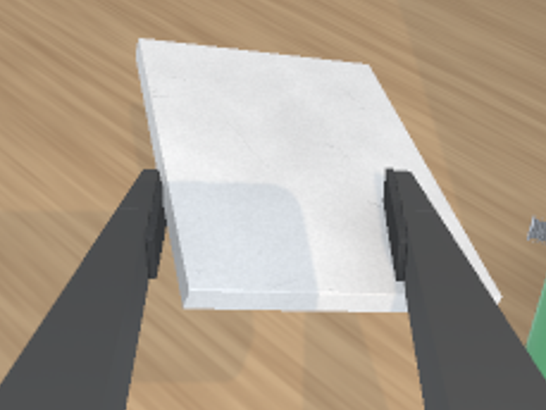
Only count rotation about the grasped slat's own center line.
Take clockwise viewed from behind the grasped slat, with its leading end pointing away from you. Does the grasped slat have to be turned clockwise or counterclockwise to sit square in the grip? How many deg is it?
Counterclockwise, 15°
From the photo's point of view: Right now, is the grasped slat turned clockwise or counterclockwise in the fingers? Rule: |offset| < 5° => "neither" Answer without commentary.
Clockwise
